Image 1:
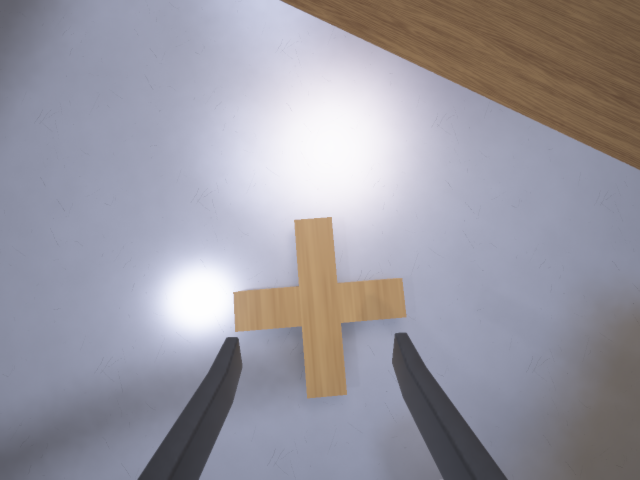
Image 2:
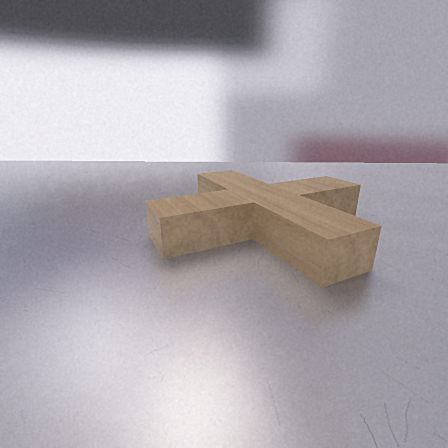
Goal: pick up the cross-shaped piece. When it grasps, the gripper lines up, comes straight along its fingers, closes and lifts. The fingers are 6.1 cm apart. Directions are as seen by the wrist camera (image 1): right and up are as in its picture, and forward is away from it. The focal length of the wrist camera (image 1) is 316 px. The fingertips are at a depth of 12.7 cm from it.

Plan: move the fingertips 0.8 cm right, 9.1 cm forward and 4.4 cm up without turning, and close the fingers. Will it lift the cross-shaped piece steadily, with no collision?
No.

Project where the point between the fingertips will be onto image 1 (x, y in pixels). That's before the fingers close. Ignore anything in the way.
(330, 240)

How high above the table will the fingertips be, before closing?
5.1 cm
